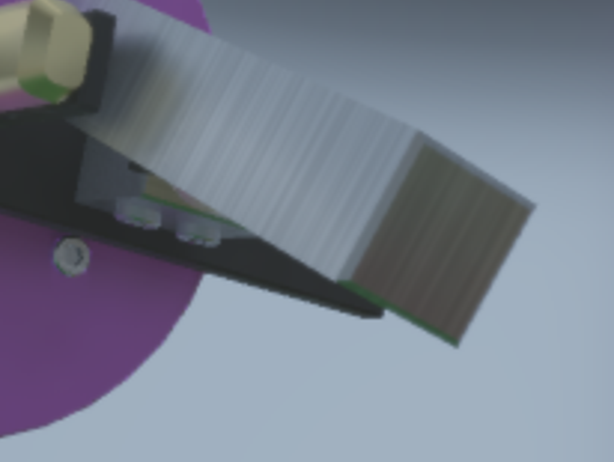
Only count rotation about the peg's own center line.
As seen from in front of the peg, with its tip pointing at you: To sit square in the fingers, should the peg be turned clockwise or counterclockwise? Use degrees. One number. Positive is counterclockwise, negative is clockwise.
10.6

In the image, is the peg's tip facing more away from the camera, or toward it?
toward
